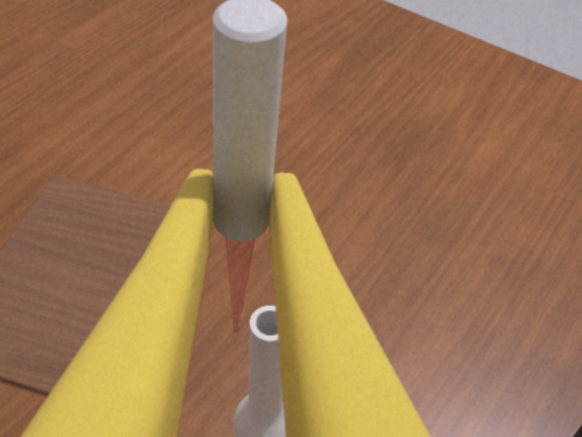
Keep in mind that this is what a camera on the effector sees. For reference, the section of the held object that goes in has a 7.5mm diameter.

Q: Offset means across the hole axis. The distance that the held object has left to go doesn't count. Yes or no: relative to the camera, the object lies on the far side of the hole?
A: No
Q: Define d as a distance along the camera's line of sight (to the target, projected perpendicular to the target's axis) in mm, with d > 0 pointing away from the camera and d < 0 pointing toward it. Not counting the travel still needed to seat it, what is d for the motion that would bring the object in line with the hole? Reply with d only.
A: 5.7
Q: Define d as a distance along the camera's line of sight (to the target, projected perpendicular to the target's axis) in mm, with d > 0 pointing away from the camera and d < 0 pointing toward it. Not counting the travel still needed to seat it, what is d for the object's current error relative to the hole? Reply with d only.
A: -5.7
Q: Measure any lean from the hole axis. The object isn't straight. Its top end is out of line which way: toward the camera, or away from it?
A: toward
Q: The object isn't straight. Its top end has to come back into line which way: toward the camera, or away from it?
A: away
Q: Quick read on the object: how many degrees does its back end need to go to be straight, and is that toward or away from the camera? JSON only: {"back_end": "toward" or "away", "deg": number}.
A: {"back_end": "away", "deg": 1.8}
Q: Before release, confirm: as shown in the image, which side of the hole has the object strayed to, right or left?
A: Left
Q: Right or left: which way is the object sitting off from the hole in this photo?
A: left
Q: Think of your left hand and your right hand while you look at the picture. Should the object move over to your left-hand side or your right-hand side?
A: It should move over to the right-hand side.
